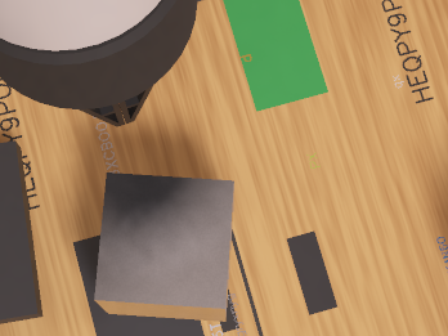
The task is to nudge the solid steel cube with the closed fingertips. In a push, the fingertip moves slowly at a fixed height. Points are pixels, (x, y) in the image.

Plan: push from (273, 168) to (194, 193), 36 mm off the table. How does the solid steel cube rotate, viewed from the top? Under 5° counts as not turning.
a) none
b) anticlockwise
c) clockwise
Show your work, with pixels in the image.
In the image, it goes mostly left.
The center of mass is at (168, 250). Projected to the push's height, it's at (166, 244).
The push's line passes above the center of mass.
Pushing left, above the center of mass, turns it counterclockwise.
Answer: b
